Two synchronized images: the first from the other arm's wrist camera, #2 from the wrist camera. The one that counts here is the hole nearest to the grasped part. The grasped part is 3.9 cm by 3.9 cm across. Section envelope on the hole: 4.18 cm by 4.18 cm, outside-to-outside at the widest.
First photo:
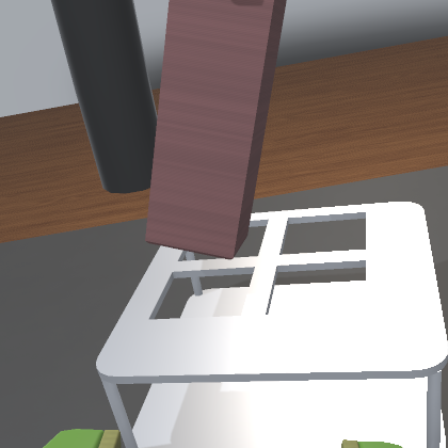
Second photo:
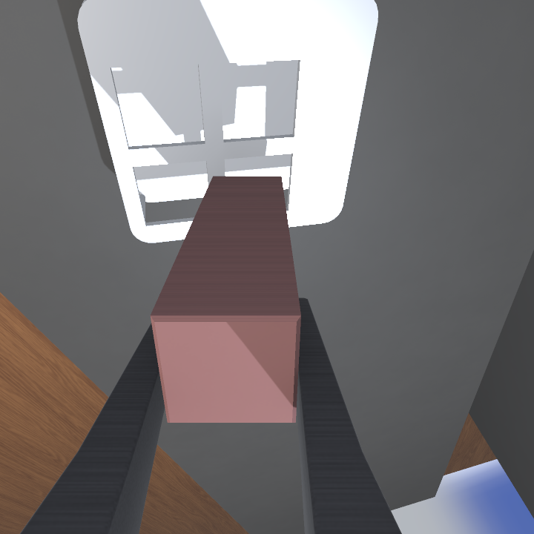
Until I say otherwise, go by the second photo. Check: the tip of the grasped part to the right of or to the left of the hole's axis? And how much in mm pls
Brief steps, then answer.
Tip at (248, 208), hole at (258, 186)
Gap along the axis ≈ 21.0 mm
Pushed straight in, it lands at (241, 189)
Its miss has a component of 16.8 px to the left
Scale that way ≈ 1.58 px/mm
Offset = 16.8 / 1.58 = 10.6 mm
So: left, 10.6 mm
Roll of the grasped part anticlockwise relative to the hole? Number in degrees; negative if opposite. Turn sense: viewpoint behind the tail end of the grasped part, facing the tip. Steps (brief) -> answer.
Across its tip, its midline runs from (217, 208) to (278, 208)
Matched to the hole, that would run from (217, 208) to (278, 208)
So it's rolled about 0°
So: 0
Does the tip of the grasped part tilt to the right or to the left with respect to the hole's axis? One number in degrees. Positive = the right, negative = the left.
+7
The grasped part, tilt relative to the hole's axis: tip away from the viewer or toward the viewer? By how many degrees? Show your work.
Tip at (248, 208)
50 mm back along its center line: (244, 242)
If it were straight, that would be at (266, 264)
The difference has a component of 24.3 px toward the viewer
At about 1.49 px/mm, that's 24.3 / 1.49 = 16.3 mm
Its tail end leans asin(16.3 / 50) = 19° that way, so its tip points away from the viewer
So: away, 19°
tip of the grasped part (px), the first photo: (198, 240)
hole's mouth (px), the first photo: (204, 292)
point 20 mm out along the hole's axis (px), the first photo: (195, 253)
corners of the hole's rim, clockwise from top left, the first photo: (172, 271), (255, 266), (241, 315), (148, 319)
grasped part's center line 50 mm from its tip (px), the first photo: (213, 128)
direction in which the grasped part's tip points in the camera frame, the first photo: [-0.15, 0.91, 0.39]
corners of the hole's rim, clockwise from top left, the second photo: (224, 159), (293, 153), (288, 210), (227, 217)
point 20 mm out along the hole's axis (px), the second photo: (265, 204)
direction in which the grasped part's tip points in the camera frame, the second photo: [0.00, -0.46, 0.89]
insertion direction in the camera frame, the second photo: [-0.21, -0.68, 0.70]
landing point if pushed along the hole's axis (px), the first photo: (207, 280)
